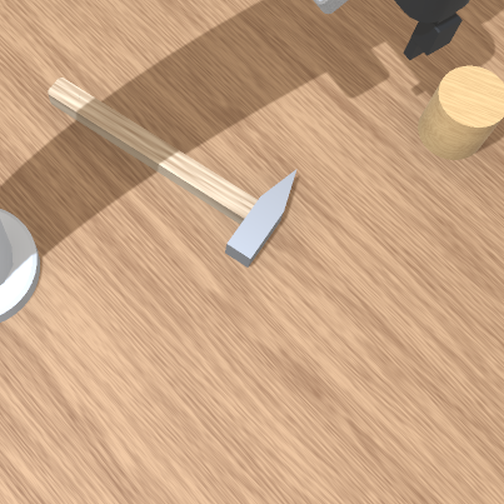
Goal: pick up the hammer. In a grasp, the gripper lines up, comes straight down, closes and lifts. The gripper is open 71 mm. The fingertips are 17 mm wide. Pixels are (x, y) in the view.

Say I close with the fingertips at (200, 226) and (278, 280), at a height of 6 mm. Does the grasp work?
Yes.
